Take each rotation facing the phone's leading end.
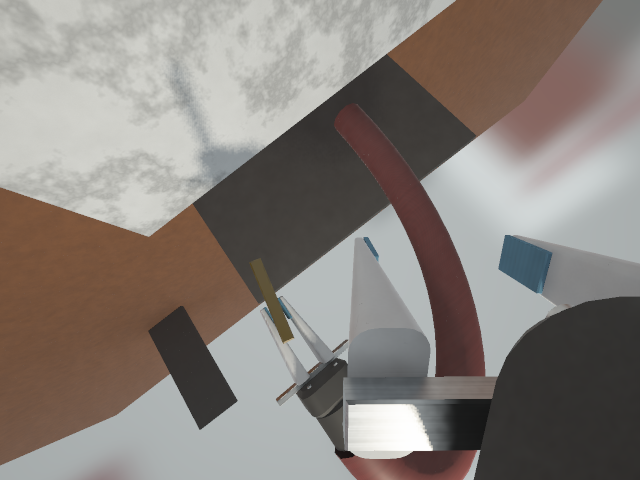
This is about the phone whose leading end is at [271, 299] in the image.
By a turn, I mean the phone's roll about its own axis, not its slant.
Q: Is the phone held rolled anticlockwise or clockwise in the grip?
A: Clockwise
